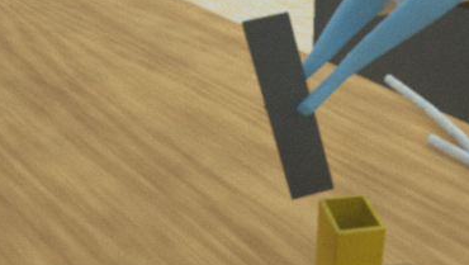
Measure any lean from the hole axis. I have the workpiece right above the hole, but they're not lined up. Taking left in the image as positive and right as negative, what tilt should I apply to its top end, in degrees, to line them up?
-17°
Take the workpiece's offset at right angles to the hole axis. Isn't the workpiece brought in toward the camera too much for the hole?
Yes
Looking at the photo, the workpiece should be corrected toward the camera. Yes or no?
No
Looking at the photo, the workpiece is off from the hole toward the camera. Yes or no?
Yes
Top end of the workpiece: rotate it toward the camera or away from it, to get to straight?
Toward
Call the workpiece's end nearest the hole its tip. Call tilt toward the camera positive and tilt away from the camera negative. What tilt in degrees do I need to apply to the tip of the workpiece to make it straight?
-12°
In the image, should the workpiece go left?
No
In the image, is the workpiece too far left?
Yes
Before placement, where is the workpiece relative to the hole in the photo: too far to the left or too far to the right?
It's too far to the left.
